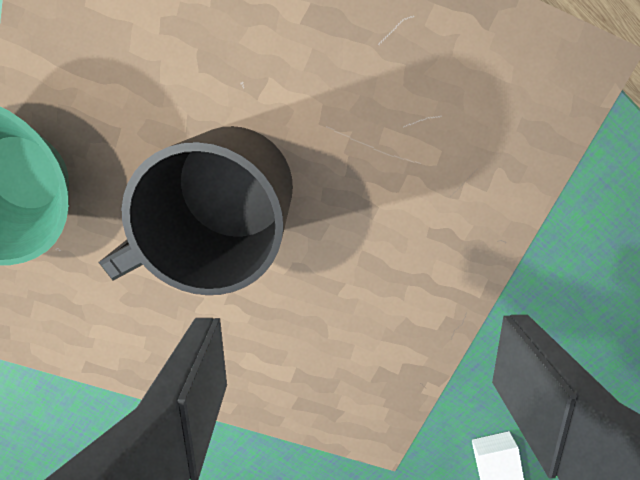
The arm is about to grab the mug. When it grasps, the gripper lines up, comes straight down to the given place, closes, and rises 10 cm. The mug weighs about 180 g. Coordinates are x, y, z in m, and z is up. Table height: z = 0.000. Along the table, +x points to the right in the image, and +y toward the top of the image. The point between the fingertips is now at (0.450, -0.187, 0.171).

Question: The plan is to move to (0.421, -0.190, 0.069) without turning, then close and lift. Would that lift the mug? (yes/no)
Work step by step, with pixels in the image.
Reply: Open fingertips: (210, 229) and (350, 228)
Their height above the table: 0.069 m
Way in: clear.
The fingers overlap it by 0.009 m from their tips.
Width at the pads: 0.006 m
Once gripped, the pads press on it about 5° from head-on.
Weight: about 180 g
Center of mass: (214, 204), 0.039 m horizontally from the middle of where it's gripped
The pads can hold that.
Answer: yes

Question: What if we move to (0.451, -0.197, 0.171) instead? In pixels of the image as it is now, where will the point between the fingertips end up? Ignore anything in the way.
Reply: (364, 383)

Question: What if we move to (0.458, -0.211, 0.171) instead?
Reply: (389, 426)

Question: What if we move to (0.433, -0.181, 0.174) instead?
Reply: (289, 337)

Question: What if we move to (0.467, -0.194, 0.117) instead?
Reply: (391, 279)
